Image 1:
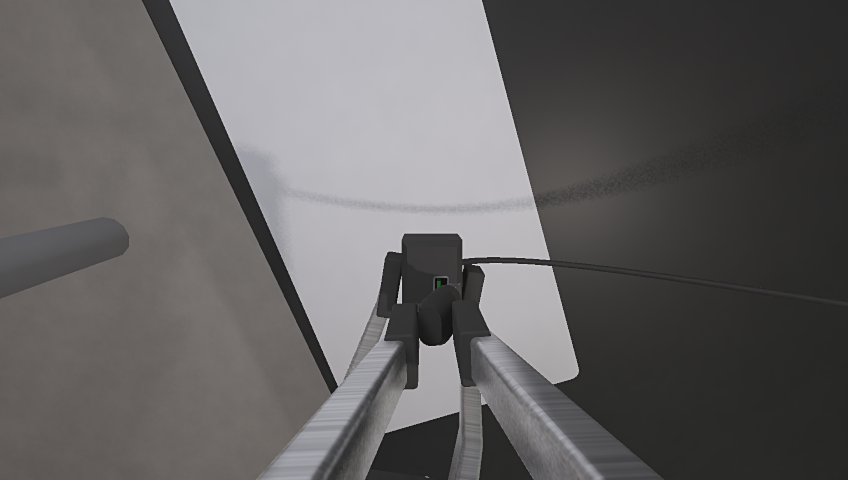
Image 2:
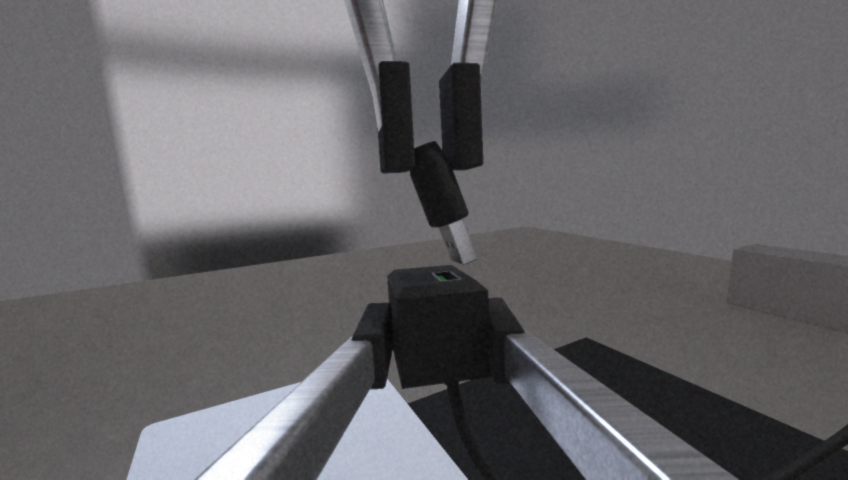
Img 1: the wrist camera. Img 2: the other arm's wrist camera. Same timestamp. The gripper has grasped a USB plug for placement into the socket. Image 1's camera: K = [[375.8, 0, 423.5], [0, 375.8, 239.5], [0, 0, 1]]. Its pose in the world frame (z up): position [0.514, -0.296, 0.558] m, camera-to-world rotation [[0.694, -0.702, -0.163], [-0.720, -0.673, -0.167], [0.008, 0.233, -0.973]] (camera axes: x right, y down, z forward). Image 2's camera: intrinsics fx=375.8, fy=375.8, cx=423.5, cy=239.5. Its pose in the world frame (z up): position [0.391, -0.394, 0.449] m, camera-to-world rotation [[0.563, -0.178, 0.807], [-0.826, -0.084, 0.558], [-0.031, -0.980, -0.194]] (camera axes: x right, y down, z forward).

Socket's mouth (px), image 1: [441, 293]
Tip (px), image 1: [455, 298]
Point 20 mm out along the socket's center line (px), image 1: [443, 309]
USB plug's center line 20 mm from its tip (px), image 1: [441, 313]
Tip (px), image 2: [464, 260]
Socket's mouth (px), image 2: [445, 276]
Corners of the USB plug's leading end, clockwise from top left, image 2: [451, 261], [464, 255], [478, 259], [463, 265]
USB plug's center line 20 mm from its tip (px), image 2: [439, 194]
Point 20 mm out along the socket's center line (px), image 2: [442, 206]
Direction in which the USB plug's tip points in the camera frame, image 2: [0.36, 0.92, 0.12]
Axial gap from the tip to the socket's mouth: 4 mm
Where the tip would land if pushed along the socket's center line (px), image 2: [464, 274]
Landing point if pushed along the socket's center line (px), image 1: [454, 295]

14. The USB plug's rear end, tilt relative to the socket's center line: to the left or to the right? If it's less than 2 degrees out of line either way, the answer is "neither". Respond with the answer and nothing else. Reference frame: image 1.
Left

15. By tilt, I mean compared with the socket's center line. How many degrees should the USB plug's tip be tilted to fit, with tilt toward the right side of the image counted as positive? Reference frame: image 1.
-17°

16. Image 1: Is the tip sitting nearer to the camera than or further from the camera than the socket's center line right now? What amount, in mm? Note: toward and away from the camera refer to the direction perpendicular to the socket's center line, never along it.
2 mm further

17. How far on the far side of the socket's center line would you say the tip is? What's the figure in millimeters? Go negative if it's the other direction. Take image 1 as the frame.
2

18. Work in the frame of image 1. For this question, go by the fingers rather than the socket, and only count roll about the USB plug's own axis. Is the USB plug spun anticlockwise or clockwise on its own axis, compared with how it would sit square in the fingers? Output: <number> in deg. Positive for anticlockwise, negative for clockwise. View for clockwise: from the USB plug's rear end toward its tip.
0

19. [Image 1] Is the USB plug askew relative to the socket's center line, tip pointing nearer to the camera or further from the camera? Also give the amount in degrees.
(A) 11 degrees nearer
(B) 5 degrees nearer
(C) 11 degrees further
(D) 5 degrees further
D

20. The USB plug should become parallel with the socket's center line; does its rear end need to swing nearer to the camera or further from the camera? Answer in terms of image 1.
Further
